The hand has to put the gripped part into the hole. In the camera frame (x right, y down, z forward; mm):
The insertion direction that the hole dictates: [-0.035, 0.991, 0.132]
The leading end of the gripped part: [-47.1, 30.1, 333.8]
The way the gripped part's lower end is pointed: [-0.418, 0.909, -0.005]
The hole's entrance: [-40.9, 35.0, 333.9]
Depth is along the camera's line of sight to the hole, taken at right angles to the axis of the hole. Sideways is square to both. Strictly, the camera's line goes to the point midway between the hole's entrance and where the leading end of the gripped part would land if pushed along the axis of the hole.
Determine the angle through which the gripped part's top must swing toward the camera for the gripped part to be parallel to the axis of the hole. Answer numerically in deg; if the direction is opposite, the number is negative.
5
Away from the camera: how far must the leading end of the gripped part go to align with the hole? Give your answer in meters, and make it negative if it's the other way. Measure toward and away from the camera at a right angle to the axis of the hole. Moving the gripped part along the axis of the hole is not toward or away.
-0.0013
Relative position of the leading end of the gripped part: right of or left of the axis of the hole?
left
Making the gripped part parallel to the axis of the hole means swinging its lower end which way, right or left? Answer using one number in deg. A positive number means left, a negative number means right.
-23
